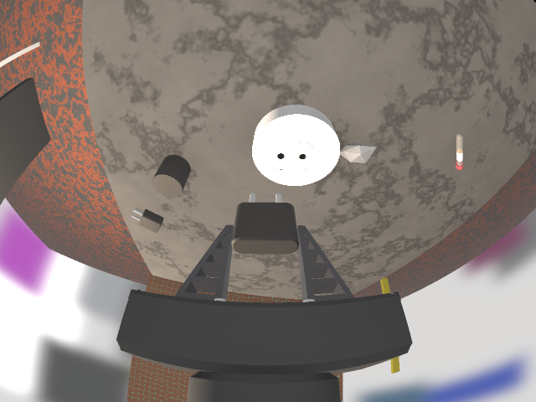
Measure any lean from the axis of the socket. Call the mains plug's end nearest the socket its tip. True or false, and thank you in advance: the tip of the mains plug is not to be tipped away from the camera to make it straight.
True

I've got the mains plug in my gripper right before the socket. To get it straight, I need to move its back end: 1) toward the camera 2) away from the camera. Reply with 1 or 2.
2

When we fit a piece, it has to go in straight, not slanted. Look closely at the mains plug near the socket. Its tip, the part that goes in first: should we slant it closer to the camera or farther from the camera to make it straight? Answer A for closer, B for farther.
A

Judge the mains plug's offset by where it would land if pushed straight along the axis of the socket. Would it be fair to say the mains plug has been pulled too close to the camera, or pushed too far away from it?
pushed

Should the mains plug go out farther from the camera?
No

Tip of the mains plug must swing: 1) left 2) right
2

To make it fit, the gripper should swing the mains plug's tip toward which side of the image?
Right

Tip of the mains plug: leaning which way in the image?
Left

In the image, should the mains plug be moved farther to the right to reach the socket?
Yes

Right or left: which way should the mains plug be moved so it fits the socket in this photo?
right

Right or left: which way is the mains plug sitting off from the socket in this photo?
left
